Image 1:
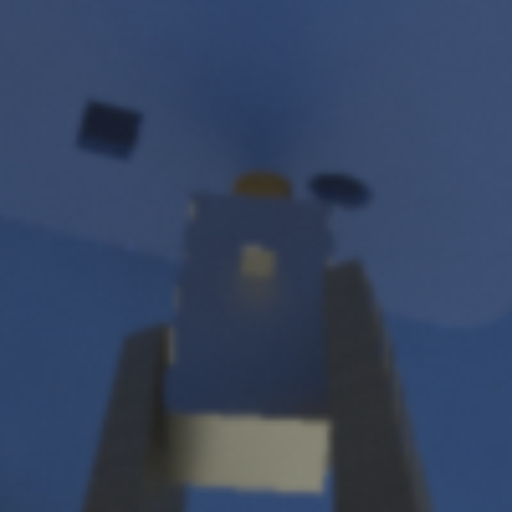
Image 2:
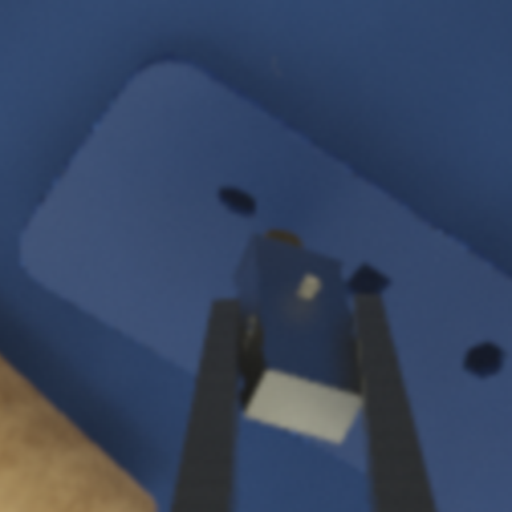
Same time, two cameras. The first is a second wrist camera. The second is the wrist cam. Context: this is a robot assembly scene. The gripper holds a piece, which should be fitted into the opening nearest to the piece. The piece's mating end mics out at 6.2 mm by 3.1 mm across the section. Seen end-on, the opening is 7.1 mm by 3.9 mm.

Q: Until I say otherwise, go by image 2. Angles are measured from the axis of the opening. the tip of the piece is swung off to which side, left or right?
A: left

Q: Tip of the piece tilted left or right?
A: Left

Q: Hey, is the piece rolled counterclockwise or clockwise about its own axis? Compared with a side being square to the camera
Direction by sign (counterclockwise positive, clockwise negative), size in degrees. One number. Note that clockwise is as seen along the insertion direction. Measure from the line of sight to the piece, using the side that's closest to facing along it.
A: -29

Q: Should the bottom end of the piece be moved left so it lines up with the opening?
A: yes

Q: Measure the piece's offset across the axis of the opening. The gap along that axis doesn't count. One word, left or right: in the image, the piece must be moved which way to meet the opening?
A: left

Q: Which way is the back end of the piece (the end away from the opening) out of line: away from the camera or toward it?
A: Away from the camera

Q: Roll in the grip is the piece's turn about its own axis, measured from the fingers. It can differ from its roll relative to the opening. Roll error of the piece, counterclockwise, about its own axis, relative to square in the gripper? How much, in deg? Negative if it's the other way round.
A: -24

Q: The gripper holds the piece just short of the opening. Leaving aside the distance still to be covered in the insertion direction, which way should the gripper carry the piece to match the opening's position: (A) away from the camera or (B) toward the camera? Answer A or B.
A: B

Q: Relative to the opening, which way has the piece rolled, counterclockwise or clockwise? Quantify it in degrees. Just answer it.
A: 14 deg counterclockwise
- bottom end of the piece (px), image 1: [263, 183]
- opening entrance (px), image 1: [340, 191]
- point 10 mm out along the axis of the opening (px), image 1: [344, 244]
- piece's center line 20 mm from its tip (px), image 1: [255, 291]
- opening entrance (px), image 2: [238, 202]
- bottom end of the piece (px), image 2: [283, 238]
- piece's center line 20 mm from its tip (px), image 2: [292, 307]
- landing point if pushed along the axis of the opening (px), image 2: [282, 231]
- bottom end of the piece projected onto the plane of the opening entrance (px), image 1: [263, 170]

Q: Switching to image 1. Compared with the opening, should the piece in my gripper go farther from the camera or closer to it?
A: It should go farther from the camera.

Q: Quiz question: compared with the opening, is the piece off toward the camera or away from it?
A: Toward it

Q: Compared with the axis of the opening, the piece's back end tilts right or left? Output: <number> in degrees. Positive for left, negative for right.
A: 2

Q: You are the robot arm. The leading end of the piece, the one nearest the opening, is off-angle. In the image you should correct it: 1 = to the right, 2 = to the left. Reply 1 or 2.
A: 2
